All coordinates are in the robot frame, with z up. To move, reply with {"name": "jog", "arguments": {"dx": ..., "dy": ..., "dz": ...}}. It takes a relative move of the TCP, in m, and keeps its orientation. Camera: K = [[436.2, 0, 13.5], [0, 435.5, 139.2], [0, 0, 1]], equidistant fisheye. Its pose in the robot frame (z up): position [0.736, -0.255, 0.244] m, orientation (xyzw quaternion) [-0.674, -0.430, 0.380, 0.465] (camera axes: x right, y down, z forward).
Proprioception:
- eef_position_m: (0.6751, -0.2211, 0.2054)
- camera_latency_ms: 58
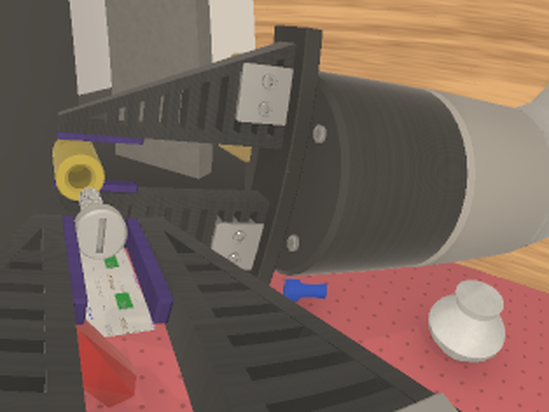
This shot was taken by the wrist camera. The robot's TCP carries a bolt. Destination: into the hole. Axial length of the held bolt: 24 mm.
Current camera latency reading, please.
58 ms

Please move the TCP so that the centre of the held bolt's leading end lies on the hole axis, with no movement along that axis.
{"name": "jog", "arguments": {"dx": -0.0002, "dy": -0.0005, "dz": -0.0017}}

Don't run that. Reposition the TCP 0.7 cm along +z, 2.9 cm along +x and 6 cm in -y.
{"name": "jog", "arguments": {"dx": 0.0290, "dy": -0.0600, "dz": 0.0070}}
